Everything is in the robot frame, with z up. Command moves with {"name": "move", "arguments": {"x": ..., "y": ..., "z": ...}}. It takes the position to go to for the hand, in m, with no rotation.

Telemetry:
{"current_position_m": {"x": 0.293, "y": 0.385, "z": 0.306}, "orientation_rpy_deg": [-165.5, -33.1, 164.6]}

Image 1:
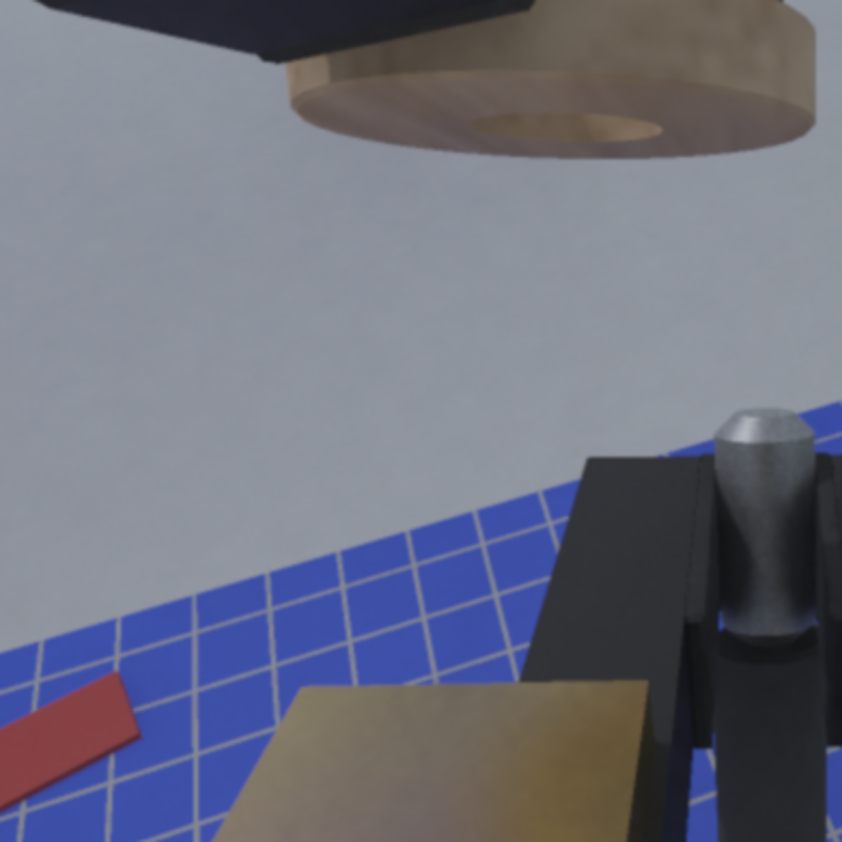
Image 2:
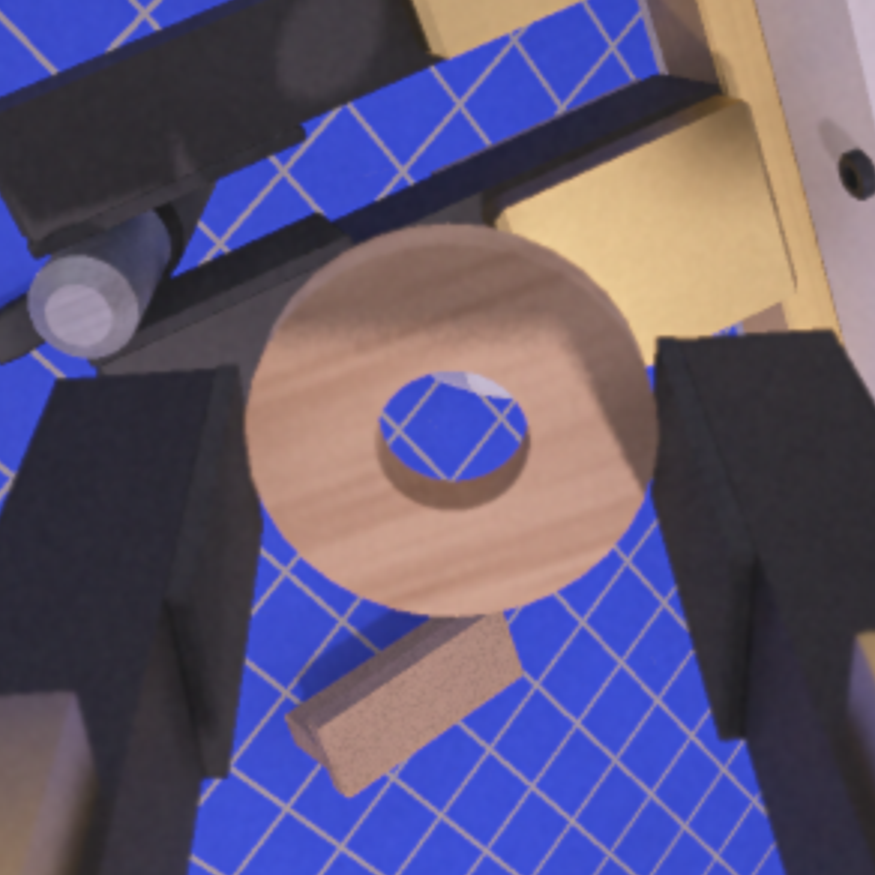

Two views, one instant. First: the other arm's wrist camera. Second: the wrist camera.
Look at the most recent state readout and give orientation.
[-165.5, -33.1, 164.6]
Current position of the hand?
{"x": 0.293, "y": 0.385, "z": 0.306}
